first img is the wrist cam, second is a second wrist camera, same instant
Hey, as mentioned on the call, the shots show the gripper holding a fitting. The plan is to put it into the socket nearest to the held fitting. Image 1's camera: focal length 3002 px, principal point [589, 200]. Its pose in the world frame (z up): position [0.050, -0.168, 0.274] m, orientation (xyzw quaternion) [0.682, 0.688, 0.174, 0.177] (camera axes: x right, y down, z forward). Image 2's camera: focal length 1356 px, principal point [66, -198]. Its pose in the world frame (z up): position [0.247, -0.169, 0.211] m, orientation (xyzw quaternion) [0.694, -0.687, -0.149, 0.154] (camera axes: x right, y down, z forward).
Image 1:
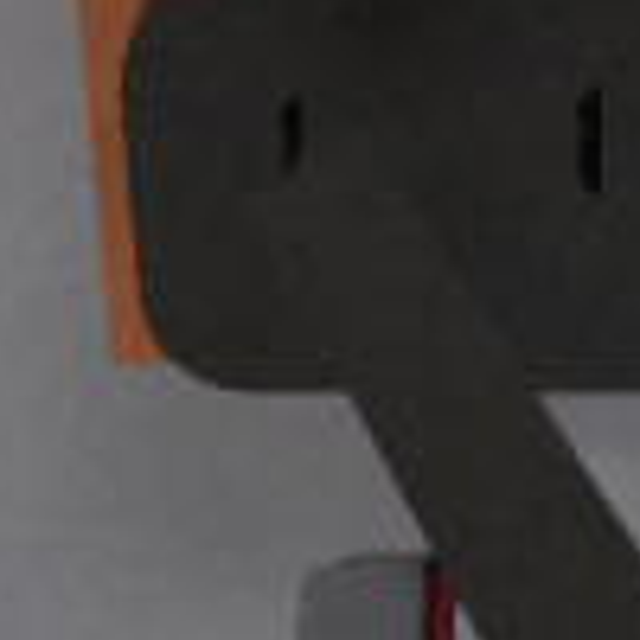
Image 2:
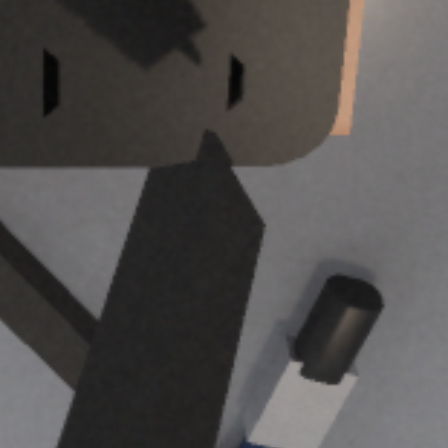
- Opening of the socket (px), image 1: [292, 142]
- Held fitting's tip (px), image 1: [318, 185]
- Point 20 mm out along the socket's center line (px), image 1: [264, 281]
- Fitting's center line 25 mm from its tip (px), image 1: [402, 324]
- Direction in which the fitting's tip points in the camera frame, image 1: [-0.29, -0.35, 0.89]
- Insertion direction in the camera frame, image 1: [0.01, -0.48, 0.88]
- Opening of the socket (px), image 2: [236, 82]
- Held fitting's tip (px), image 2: [221, 147]
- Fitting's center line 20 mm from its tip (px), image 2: [180, 291]
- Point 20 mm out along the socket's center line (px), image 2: [259, 199]
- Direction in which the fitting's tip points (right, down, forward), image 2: [0.29, -0.51, 0.81]
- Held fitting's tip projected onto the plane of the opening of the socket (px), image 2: [212, 94]
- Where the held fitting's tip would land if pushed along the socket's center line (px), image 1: [329, 121]
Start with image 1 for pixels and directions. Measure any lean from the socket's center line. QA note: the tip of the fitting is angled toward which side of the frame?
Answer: Left
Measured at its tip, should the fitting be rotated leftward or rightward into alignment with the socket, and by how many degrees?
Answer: Rightward, 15.2°
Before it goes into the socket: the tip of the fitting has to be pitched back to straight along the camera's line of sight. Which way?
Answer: Toward the lens
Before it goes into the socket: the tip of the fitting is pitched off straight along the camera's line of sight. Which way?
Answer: Away from the lens
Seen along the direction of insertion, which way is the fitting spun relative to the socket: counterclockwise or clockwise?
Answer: It's spun counterclockwise.
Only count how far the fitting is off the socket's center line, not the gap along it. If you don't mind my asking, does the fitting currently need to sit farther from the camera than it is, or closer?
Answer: farther
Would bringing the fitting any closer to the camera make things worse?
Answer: Yes
